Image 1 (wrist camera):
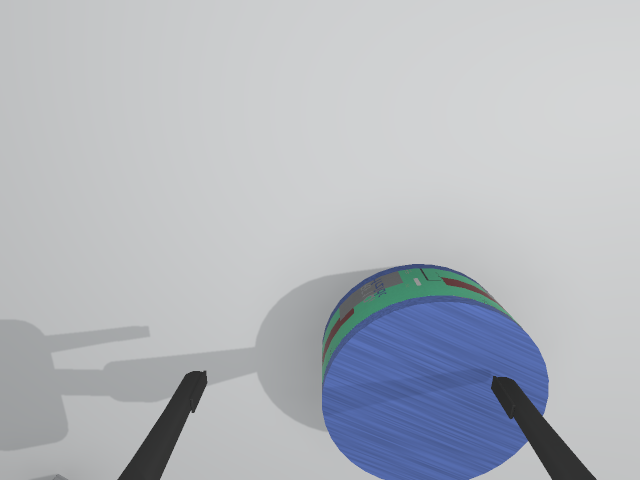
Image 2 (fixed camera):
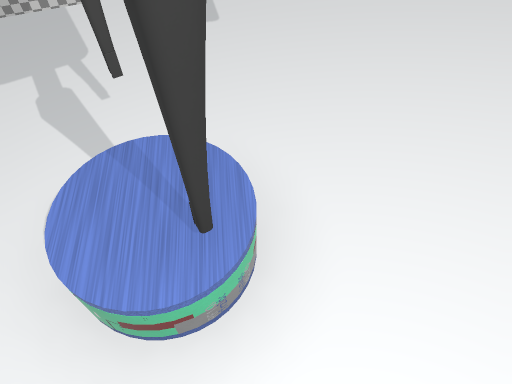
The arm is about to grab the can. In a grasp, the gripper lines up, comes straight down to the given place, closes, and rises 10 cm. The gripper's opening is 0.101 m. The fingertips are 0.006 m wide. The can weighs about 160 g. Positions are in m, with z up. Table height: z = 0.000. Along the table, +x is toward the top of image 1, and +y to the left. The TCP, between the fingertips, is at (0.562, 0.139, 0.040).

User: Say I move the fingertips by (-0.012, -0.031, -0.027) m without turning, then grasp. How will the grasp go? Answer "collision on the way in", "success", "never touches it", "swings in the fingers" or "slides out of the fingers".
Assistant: success

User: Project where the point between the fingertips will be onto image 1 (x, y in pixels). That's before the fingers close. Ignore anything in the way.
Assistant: (415, 360)

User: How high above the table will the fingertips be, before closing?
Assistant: 0.012 m

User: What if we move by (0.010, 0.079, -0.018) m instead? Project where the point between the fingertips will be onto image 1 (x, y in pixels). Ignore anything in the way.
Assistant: (145, 326)
